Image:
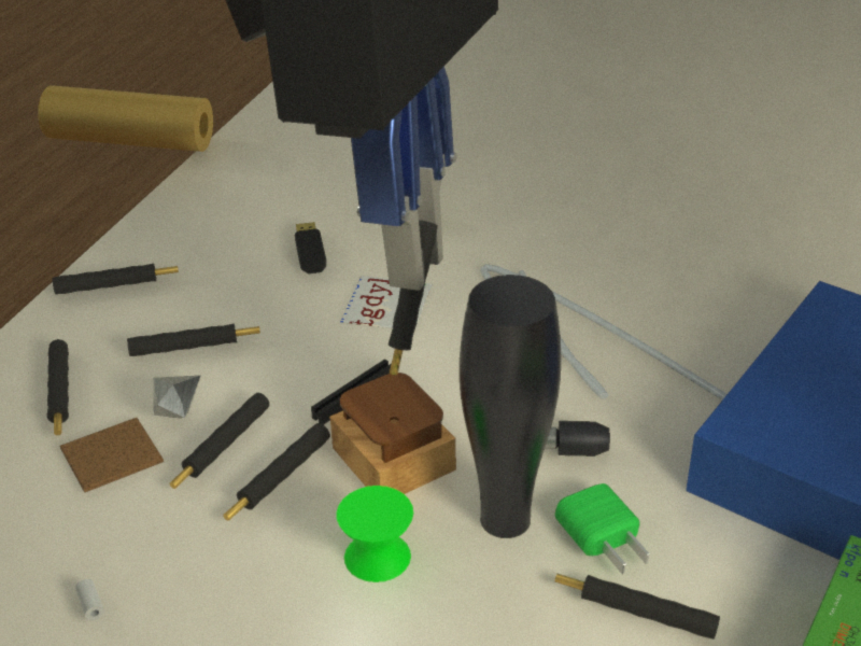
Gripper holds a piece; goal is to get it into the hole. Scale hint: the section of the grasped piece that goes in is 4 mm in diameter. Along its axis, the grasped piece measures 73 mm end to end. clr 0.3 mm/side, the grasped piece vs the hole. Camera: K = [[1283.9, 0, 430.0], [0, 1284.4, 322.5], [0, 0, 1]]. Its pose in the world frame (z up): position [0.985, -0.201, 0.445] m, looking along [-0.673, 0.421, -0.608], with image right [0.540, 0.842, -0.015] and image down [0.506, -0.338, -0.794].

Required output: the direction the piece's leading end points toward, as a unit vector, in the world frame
[0.18, -0.38, -0.91]

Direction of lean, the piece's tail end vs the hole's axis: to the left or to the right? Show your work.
Leading end at [393, 373]
50 mm back along its center line: [416, 271]
If it were straight, that would be at [389, 286]
The difference has a component of 27.4 px to the right
At about 2.24 px/mm, that's 27.4 / 2.24 = 12.2 mm
Its tail end leans asin(12.2 / 50) = 14° that way, so its leading end points to the left
Final answer: Right

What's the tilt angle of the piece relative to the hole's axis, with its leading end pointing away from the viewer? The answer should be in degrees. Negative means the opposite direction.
-21

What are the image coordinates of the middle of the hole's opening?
[393, 419]

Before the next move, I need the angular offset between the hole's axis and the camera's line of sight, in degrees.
48

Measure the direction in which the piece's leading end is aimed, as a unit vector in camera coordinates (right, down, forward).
[-0.21, 0.94, 0.27]

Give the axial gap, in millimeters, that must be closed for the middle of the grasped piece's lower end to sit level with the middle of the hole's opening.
29.3 mm

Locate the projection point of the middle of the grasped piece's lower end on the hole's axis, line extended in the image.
[391, 372]

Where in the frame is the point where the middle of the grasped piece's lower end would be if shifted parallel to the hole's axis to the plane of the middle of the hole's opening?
[395, 420]

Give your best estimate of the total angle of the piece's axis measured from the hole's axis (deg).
25
